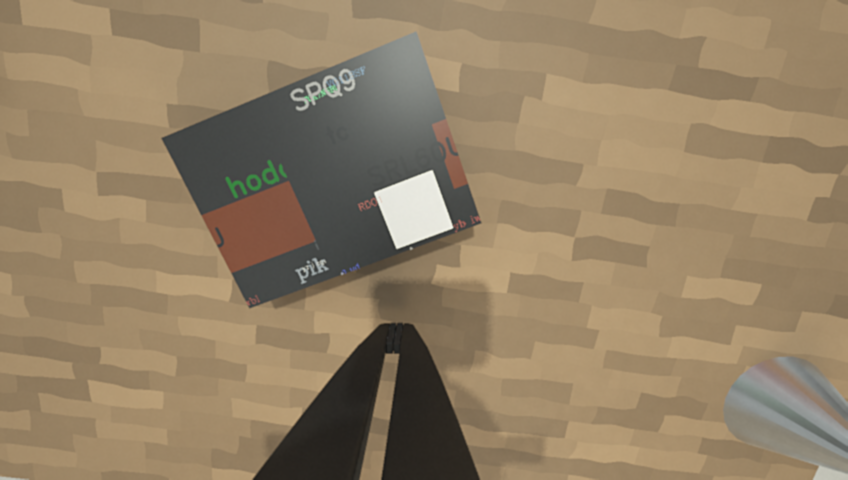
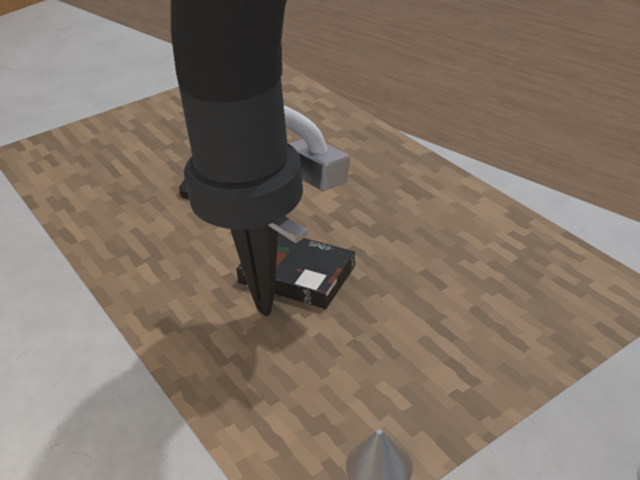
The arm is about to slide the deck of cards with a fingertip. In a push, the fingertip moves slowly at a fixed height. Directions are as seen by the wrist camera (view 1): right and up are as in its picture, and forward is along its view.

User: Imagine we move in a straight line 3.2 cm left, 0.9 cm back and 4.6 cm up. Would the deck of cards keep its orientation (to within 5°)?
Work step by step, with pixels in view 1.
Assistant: The push goes from (396, 327) to (306, 208).
In view 1, it goes mostly up.
The center of mass is at (333, 181).
The push's line passes left of the center of mass.
Pushing up, left of the center of mass, turns it clockwise.
Answer: No.
